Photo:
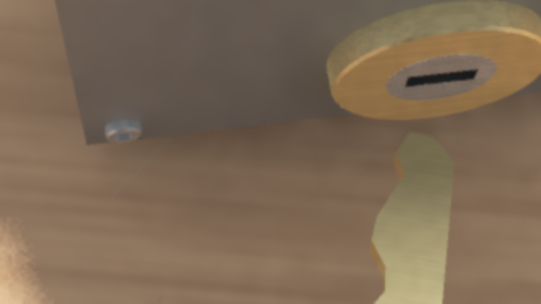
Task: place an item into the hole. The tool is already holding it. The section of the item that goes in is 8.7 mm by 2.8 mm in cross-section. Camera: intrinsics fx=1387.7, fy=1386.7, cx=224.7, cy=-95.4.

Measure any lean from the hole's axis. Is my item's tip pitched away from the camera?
Yes.
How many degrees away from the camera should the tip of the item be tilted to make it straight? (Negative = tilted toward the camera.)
-13°
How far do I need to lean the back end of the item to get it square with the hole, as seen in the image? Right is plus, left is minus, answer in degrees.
15°
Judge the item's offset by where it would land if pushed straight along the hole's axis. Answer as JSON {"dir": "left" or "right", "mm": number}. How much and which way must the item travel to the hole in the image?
{"dir": "right", "mm": 4.3}
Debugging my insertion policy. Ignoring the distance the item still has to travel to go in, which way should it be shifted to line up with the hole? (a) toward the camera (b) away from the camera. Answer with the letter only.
b
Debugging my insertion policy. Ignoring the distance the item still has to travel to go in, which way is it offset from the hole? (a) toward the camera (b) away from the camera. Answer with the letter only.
a
